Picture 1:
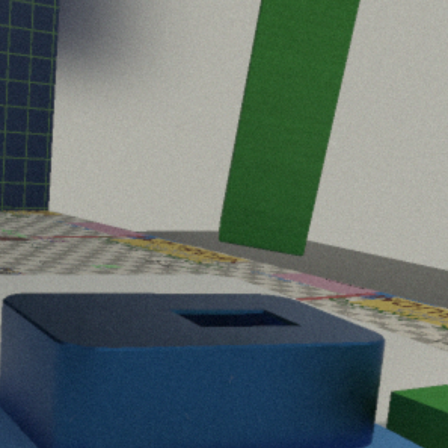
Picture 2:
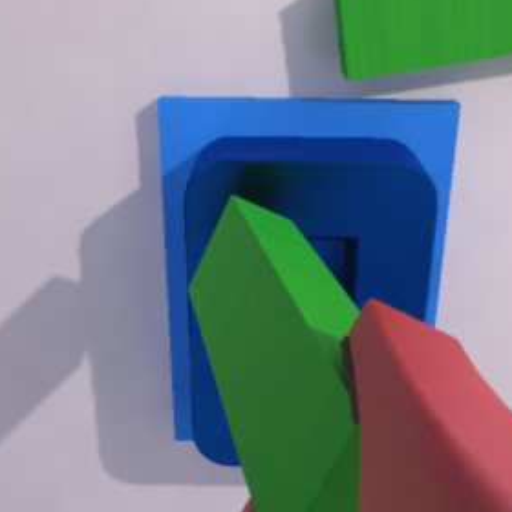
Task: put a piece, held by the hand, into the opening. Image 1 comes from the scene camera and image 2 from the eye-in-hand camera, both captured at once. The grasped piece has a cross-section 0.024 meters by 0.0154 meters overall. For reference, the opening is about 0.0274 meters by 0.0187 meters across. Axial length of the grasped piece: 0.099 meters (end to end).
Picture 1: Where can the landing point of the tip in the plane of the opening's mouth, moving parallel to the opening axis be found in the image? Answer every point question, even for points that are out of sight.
(254, 302)

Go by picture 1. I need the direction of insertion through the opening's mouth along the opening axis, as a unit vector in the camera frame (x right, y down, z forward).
[-0.10, 0.97, 0.23]

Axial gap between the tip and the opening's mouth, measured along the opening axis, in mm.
17.8 mm

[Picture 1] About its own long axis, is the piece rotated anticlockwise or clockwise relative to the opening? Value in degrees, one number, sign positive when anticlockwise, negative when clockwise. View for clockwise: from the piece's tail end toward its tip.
-26

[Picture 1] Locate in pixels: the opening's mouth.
(234, 317)

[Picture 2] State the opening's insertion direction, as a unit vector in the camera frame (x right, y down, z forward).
[0.00, -0.47, 0.88]

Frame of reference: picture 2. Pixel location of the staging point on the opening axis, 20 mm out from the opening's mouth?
(319, 323)

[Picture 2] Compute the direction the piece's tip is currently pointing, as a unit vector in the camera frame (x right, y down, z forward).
[-0.20, -0.46, 0.87]

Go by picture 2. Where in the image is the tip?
(239, 254)

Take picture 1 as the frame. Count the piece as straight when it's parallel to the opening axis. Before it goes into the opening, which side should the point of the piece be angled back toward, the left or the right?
It should be angled back toward the right.

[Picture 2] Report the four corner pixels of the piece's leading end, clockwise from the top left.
(232, 196), (288, 221), (245, 307), (190, 286)

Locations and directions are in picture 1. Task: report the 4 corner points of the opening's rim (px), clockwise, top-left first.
(173, 310), (262, 310), (296, 325), (203, 326)

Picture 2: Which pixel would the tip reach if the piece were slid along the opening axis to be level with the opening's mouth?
(241, 230)

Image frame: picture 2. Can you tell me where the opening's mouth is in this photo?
(315, 291)

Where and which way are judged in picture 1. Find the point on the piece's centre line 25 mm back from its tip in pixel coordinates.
(277, 155)

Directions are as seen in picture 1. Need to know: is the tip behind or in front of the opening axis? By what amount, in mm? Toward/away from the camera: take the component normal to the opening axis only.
24.5 mm behind

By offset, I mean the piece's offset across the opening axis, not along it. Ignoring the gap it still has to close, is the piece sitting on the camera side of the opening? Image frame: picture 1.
No

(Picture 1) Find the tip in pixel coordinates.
(260, 241)

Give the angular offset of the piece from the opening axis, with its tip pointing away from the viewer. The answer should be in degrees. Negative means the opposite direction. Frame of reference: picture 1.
10

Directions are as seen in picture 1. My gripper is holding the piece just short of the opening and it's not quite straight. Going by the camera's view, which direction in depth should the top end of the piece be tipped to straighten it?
Away from the camera

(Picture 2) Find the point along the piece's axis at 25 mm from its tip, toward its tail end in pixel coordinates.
(259, 294)
